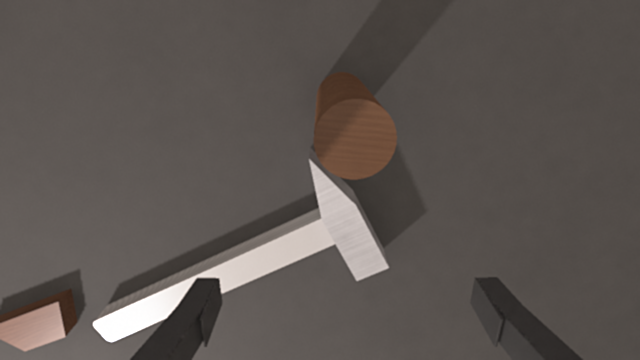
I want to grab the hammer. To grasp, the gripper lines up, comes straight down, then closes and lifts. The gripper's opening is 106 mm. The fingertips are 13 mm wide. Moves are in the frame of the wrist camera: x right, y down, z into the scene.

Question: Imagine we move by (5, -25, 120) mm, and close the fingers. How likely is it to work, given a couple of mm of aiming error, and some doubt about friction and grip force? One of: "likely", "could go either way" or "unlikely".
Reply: likely

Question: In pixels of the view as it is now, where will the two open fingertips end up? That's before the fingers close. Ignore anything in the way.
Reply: (270, 209) and (411, 208)

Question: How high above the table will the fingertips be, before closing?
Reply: 20 mm
